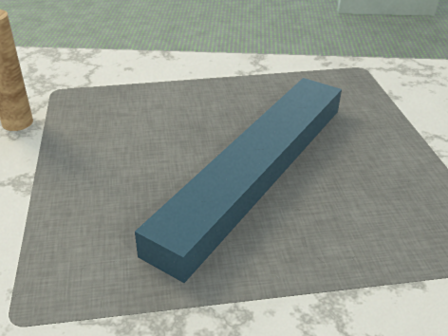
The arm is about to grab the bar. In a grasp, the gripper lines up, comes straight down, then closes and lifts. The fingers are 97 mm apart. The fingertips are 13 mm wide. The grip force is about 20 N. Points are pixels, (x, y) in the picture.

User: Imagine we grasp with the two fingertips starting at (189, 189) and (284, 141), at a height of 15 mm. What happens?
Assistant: A finger hits the bar on the way in.
